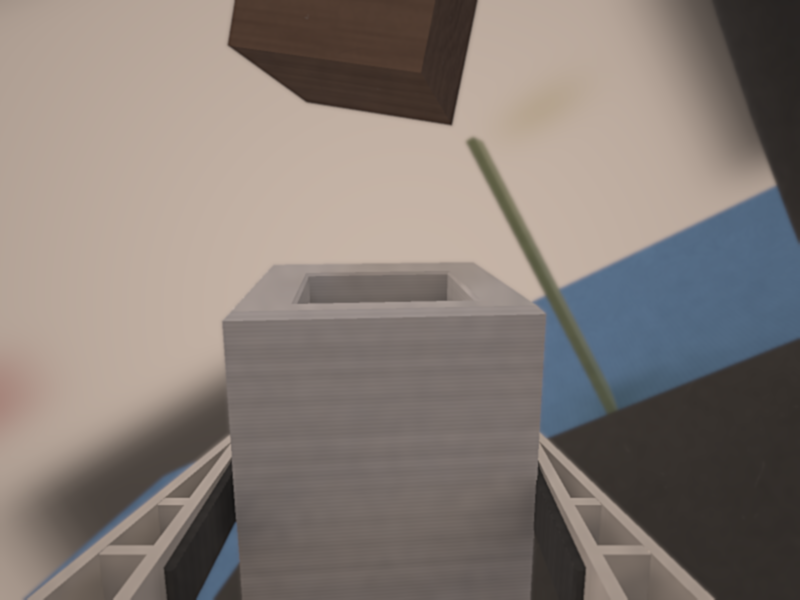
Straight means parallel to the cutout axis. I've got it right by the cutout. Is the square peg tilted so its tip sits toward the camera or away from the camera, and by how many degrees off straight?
Tip toward the camera, 6°
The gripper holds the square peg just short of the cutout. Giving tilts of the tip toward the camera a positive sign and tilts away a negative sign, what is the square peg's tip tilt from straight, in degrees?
+6°
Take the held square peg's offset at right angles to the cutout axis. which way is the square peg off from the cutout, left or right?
left
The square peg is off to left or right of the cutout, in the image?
Left
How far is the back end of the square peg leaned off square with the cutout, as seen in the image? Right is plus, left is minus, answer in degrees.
12°
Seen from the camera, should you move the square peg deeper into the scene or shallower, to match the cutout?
Deeper
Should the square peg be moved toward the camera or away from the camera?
away from the camera
